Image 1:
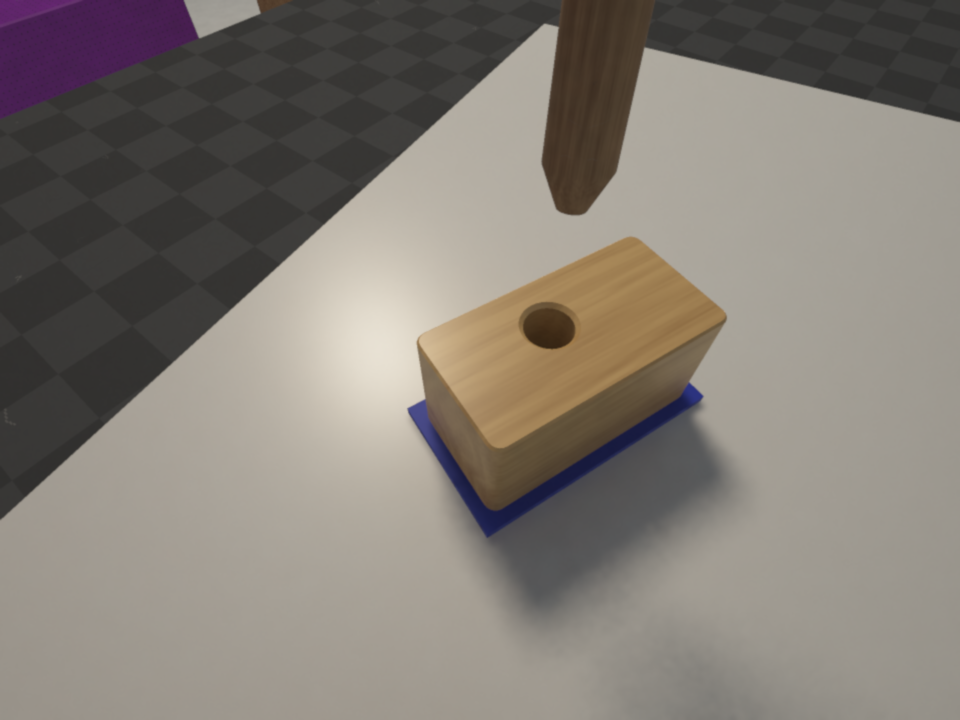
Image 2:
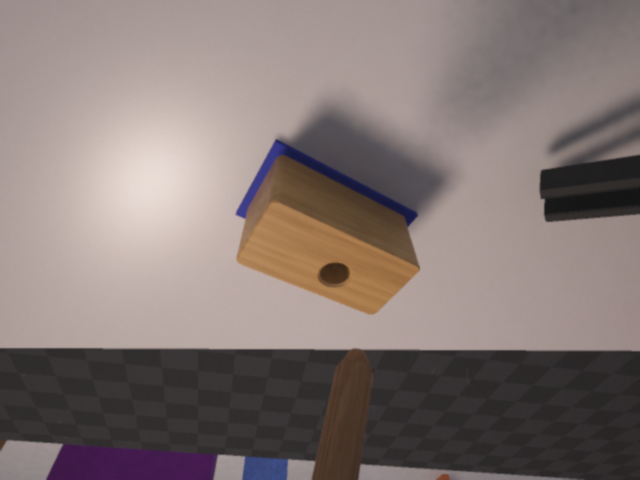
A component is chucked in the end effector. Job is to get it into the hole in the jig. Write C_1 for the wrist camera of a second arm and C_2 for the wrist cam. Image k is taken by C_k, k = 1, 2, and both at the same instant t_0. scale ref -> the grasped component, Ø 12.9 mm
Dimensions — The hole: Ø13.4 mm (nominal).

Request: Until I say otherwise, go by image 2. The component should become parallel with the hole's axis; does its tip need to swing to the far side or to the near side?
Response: Far side
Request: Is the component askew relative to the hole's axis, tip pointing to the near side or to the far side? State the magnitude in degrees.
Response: Near side, 3°
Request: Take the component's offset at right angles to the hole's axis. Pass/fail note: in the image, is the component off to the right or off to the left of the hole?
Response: Off to the right
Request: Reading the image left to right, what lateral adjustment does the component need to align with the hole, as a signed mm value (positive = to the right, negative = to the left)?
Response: -6 mm
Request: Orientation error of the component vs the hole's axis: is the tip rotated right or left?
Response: Right
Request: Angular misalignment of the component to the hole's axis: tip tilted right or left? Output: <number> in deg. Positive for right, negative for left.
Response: +14
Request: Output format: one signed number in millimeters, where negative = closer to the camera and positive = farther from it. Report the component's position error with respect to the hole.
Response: -1
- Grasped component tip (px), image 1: (571, 208)
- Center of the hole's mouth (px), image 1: (549, 325)
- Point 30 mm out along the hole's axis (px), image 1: (566, 232)
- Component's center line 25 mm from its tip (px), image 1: (599, 48)
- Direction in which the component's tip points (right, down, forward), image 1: [-0.05, 0.76, 0.65]
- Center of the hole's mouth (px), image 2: (335, 275)
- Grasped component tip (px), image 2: (357, 352)
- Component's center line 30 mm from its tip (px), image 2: (341, 440)
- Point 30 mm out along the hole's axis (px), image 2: (338, 331)
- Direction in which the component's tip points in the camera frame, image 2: [0.23, -0.67, 0.71]
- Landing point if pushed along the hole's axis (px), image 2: (349, 272)
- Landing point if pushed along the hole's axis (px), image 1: (546, 345)
